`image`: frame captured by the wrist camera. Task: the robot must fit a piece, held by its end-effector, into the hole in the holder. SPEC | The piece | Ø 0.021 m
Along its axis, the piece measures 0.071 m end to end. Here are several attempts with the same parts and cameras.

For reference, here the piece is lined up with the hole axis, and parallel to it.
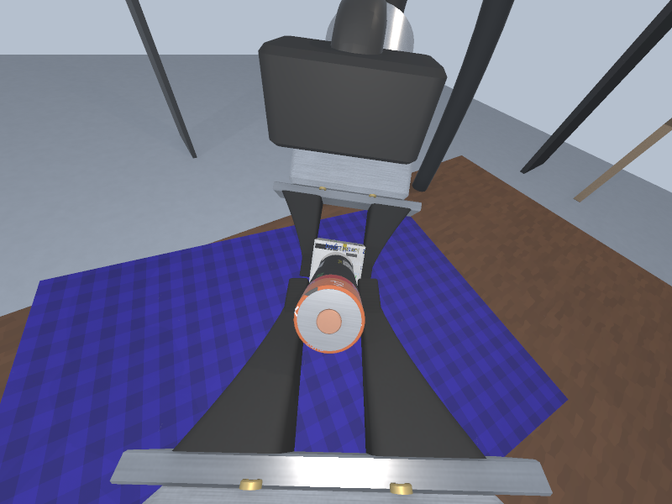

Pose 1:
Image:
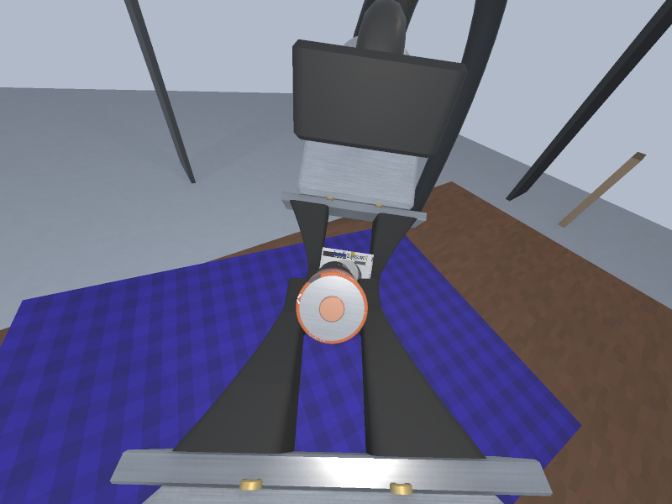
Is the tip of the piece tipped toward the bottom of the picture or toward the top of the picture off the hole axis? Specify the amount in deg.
0°
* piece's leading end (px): (334, 278)
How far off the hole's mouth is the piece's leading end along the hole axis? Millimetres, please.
Hard to tell when looking along the axis: about 0 to 9 mm. A look from the side would settle it.

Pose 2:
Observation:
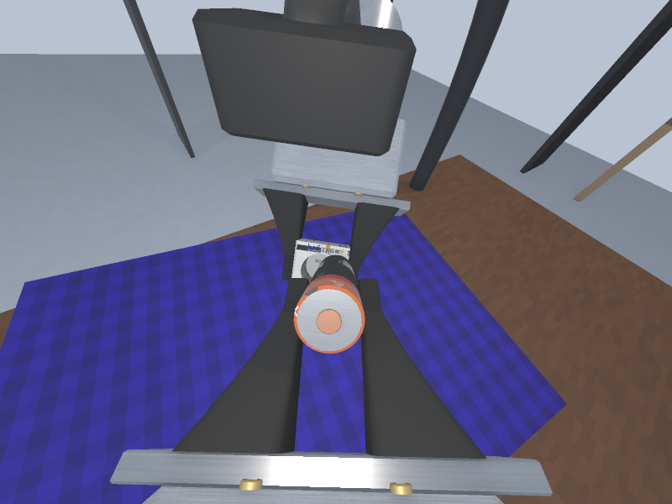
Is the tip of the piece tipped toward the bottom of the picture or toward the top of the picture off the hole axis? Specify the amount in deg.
0°
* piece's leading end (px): (335, 271)
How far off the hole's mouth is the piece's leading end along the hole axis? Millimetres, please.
Hard to tell when looking along the axis: about 0 to 3 mm. A look from the side would settle it.

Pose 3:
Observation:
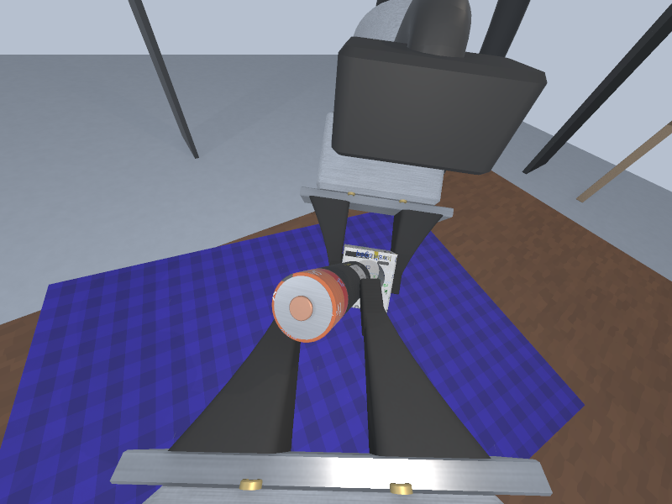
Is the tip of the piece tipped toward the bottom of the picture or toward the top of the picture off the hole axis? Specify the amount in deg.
6° down
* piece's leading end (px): (353, 278)
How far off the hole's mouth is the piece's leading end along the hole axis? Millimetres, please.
Hard to tell when looking along the axis: about 0 to 9 mm. A look from the side would settle it.

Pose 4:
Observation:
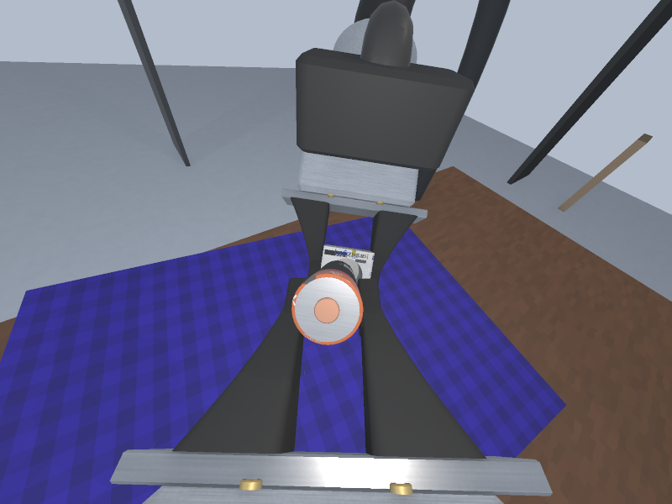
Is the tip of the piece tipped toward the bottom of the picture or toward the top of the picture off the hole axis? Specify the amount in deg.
3° down
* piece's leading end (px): (336, 277)
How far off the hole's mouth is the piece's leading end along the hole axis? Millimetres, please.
Hard to tell when looking along the axis: about 0 to 12 mm. A look from the side would settle it.

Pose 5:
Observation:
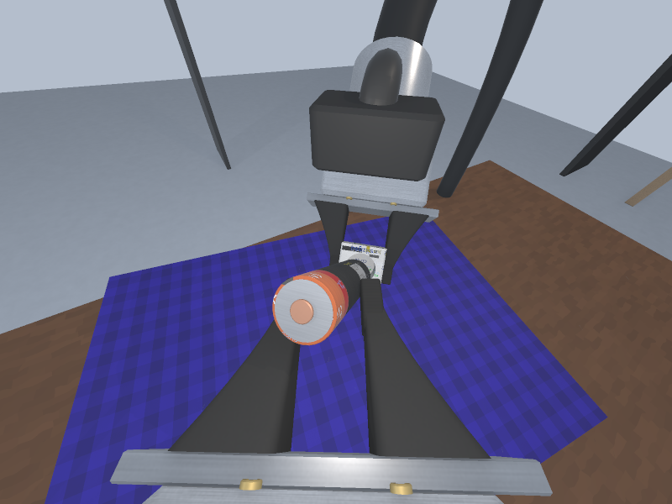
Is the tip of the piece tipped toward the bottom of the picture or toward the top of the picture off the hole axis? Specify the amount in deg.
3° down
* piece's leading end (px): (353, 276)
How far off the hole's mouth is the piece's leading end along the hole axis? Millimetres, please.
Hard to tell when looking along the axis: about 17 to 35 mm. A look from the side would settle it.

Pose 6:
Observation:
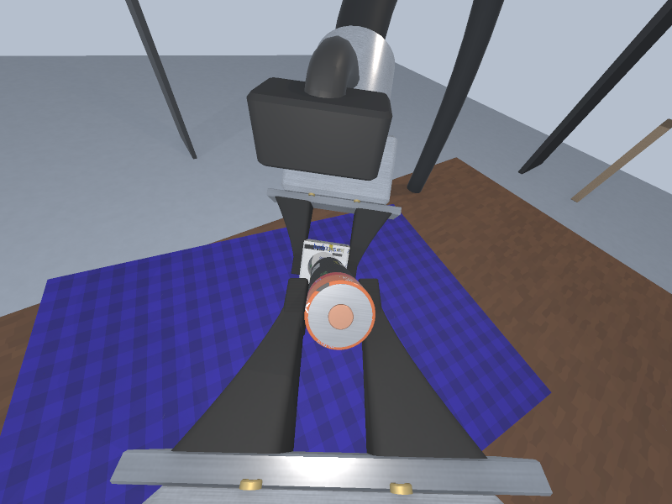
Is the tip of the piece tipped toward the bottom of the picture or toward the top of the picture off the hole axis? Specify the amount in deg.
2° down
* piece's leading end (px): (328, 274)
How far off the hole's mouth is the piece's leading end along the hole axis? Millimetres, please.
Hard to tell when looking along the axis: about 11 to 28 mm. A look from the side would settle it.

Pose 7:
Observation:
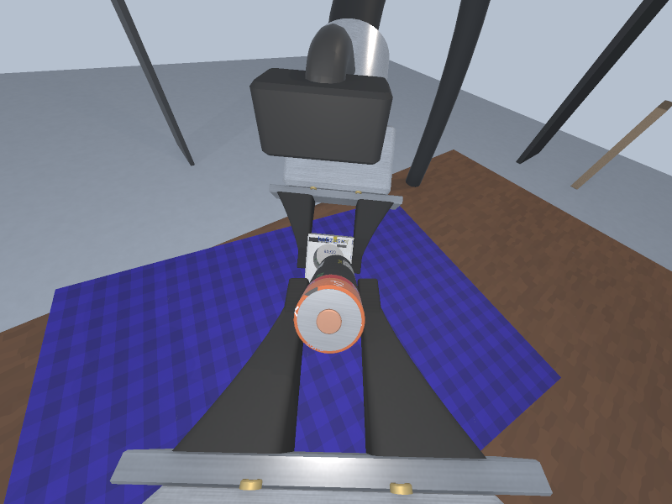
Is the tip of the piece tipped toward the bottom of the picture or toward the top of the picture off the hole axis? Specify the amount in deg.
0°
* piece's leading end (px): (335, 271)
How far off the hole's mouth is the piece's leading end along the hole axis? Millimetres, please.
Hard to tell when looking along the axis: about 13 to 30 mm. A look from the side would settle it.
